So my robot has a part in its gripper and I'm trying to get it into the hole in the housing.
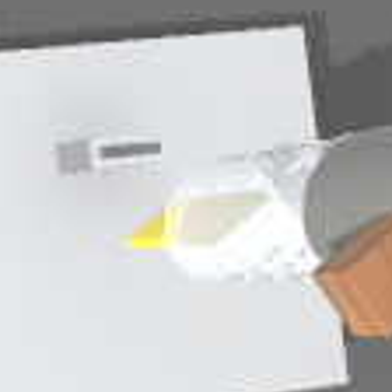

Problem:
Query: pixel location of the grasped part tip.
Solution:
x=152, y=225

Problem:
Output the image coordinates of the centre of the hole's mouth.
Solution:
x=130, y=150

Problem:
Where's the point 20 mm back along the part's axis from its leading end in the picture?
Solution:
x=242, y=216

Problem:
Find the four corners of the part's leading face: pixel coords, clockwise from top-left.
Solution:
x=124, y=240, x=173, y=201, x=179, y=209, x=130, y=249

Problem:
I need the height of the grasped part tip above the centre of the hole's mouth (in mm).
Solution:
11.6

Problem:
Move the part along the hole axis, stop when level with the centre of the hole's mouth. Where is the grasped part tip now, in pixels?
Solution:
x=108, y=226

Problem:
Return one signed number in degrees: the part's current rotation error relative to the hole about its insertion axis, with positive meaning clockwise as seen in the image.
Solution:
-29.9

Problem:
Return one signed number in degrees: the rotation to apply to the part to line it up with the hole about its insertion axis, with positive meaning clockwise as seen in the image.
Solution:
29.9

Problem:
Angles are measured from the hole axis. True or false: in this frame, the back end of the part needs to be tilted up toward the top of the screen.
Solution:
False

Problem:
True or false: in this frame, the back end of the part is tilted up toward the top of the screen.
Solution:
True

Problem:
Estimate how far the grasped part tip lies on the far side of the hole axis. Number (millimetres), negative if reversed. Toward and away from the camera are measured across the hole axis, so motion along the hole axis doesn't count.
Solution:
-4.2

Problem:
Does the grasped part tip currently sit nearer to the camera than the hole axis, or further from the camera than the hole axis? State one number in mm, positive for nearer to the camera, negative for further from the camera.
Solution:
4.2

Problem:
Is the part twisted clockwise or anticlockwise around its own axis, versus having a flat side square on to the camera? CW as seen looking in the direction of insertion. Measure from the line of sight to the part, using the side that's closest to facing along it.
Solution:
anticlockwise

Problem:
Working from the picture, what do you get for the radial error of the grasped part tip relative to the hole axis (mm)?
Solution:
10.5
